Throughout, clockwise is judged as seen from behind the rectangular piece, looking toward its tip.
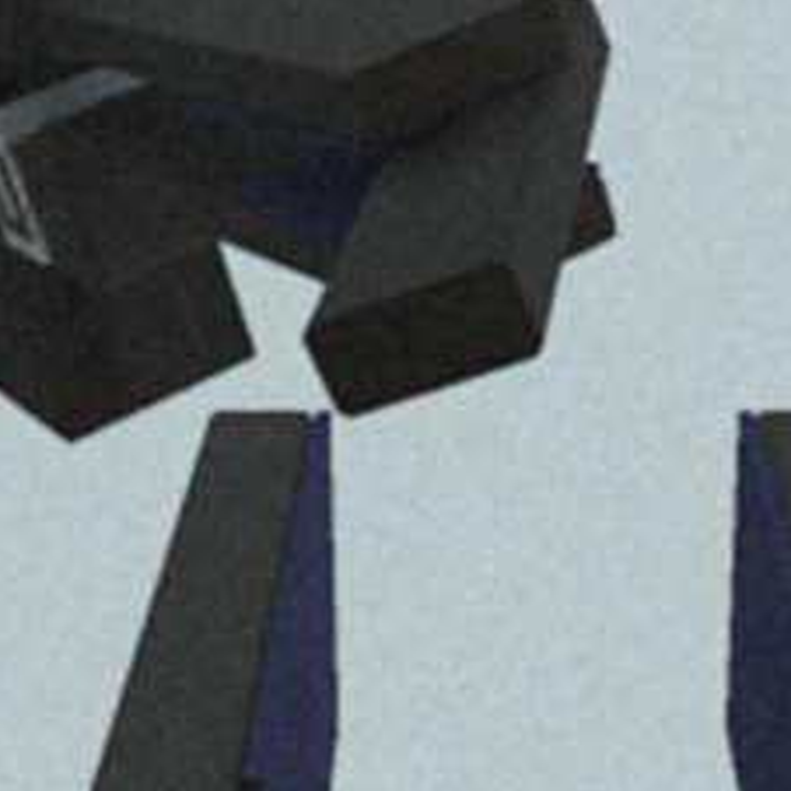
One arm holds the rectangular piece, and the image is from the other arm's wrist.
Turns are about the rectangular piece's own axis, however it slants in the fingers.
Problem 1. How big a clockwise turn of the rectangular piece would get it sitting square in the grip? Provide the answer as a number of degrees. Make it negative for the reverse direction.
-7
